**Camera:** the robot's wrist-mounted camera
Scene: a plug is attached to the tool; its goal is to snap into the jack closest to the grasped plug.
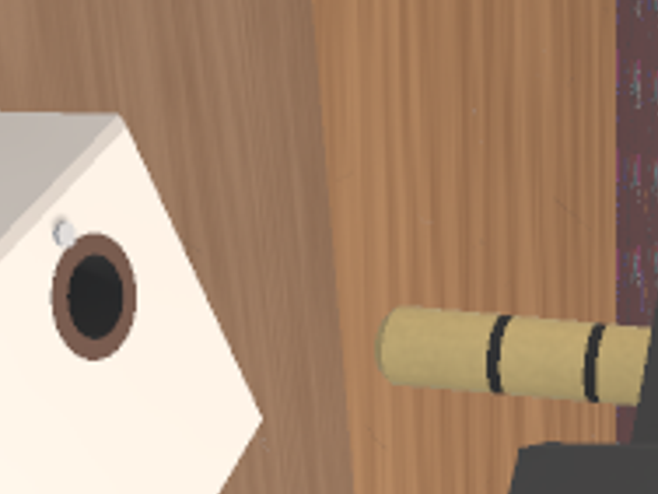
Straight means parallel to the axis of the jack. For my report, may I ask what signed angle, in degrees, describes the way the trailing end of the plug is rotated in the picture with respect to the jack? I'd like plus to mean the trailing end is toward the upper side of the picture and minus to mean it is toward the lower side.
-3°
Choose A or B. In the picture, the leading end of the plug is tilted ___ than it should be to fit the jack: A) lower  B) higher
B
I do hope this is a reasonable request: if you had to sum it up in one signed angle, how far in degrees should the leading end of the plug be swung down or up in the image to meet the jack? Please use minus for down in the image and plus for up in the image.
-3°
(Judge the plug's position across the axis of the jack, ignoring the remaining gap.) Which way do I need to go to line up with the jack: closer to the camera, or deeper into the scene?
Deeper into the scene.
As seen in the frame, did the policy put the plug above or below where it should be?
Below
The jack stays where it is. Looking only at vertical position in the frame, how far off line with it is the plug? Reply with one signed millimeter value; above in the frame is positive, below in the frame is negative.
-3.1 mm
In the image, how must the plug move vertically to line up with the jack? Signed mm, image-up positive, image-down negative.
+3.1 mm
